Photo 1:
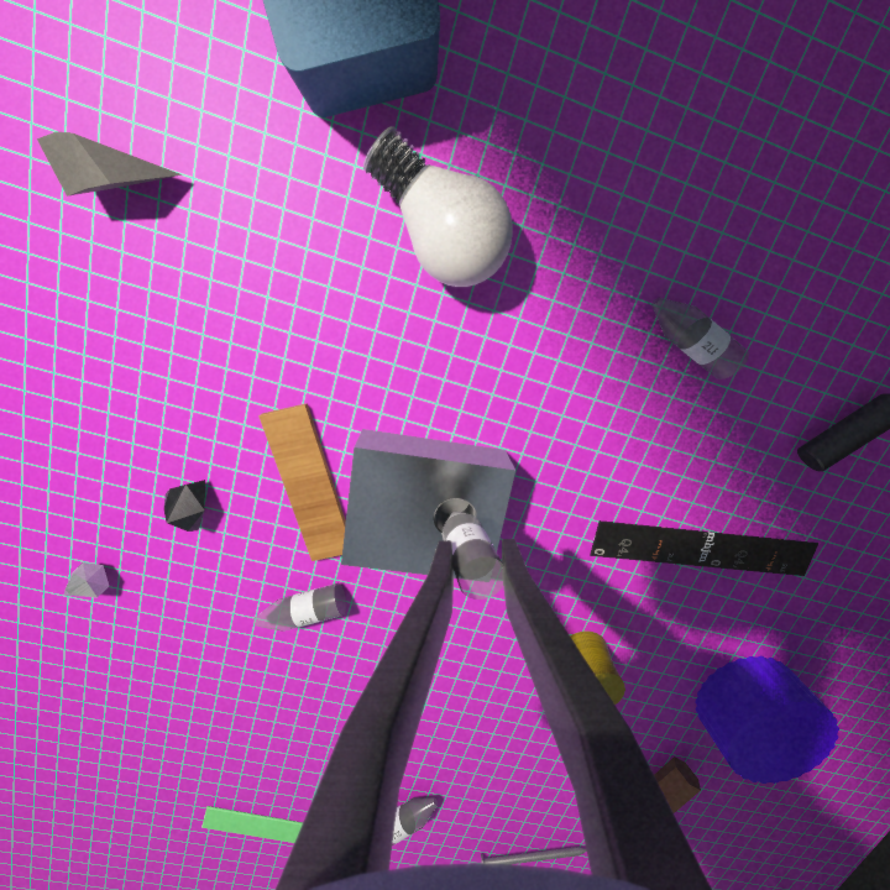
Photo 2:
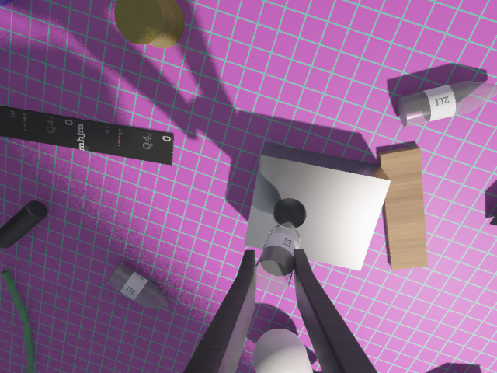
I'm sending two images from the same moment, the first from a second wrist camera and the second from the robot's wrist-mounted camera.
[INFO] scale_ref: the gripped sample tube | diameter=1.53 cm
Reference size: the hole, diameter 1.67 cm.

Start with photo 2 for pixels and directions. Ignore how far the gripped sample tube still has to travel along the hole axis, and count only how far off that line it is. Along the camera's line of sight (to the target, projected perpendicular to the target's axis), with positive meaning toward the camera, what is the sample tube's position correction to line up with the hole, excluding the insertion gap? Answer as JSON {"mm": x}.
{"mm": 3.8}

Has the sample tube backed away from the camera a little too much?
Yes

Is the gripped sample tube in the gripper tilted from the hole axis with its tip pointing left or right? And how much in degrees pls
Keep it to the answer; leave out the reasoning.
7° right

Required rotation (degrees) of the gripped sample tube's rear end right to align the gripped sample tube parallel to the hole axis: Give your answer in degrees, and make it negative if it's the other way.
+7

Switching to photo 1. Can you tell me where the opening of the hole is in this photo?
(455, 518)

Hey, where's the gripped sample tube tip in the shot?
(455, 515)

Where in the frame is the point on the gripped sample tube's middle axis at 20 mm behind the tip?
(466, 540)

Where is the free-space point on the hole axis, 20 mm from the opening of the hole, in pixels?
(458, 543)

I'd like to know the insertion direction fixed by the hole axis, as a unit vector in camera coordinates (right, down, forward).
[-0.04, -0.32, 0.95]

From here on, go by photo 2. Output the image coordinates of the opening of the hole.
(289, 213)

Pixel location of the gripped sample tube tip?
(289, 225)

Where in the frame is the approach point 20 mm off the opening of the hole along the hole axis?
(287, 232)

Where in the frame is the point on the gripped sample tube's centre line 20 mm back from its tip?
(282, 245)

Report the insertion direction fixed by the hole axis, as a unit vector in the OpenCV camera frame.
[0.14, -0.34, 0.93]

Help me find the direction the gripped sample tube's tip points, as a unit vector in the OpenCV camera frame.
[0.26, -0.35, 0.90]

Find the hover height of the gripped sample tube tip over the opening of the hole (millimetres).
5.2

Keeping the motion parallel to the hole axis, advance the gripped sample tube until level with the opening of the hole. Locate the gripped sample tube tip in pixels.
(289, 220)

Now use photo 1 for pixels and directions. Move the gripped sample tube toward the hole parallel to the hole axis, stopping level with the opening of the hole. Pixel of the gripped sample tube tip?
(454, 509)
